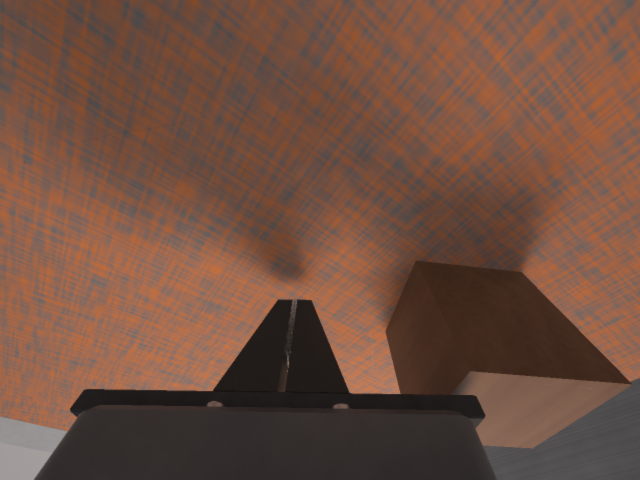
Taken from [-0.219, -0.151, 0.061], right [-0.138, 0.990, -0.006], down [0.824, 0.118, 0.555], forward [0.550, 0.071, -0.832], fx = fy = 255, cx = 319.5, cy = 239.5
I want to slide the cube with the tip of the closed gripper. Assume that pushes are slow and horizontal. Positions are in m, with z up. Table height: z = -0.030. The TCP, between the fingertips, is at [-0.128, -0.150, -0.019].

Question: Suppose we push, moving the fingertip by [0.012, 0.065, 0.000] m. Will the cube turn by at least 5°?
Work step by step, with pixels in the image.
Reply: The push goes from [295, 306] to [423, 335].
In the image, it goes mostly right.
The center of mass is at [471, 349]. Projected to the push's height, it's at [456, 321].
The push's line passes below the center of mass.
Pushing right, below the center of mass, turns it counterclockwise.
Answer: Yes.

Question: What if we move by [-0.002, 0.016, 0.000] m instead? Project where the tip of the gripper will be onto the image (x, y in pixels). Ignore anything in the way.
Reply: [329, 306]

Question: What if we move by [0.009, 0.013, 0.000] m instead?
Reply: [321, 321]

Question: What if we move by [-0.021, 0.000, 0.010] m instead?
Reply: [297, 287]
